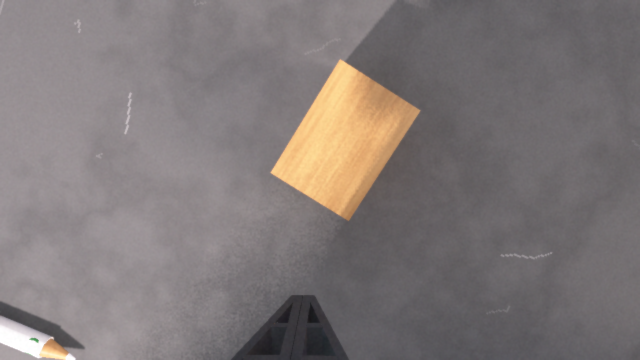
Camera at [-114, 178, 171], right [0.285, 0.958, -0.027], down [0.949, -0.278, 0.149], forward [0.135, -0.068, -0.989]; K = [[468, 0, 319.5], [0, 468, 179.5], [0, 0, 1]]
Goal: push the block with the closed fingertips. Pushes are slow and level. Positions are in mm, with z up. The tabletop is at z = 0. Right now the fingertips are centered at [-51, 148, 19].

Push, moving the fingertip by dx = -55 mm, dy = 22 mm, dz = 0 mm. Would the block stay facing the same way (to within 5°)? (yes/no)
no

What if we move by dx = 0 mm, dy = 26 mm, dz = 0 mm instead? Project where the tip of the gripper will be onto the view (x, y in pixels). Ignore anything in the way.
[377, 293]

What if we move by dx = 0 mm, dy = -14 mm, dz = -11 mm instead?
[268, 310]
